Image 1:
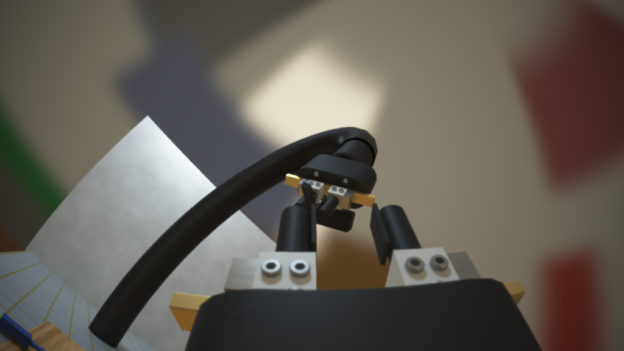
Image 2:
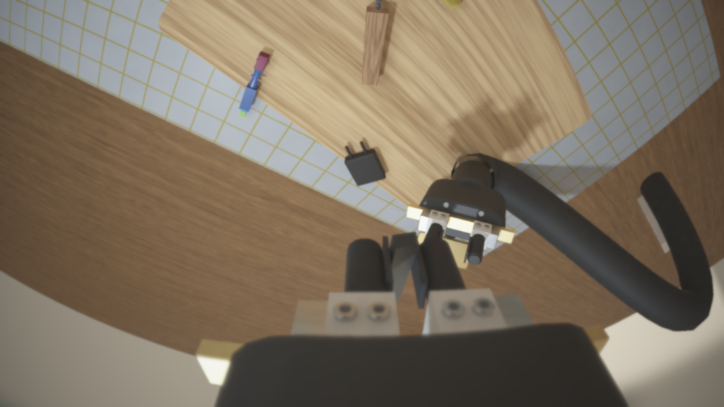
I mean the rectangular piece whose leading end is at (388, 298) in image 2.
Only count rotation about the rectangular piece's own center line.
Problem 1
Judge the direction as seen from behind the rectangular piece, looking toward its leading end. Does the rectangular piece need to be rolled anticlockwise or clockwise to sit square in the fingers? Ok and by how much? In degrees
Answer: clockwise, 10 deg
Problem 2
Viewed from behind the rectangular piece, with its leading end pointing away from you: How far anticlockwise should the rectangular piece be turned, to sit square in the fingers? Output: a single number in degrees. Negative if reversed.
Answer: -10
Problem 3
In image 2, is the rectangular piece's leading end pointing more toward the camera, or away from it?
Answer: away
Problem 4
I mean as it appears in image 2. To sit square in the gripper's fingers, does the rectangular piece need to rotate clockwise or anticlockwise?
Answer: clockwise
